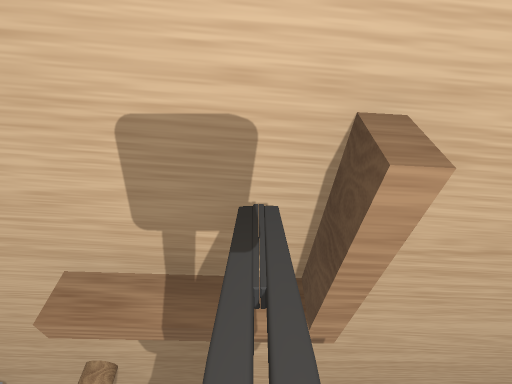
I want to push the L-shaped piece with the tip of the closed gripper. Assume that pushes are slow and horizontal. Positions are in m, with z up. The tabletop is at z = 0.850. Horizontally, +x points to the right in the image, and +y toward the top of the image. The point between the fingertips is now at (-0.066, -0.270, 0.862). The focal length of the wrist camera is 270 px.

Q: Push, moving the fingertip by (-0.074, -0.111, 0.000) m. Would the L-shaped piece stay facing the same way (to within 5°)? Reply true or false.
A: false
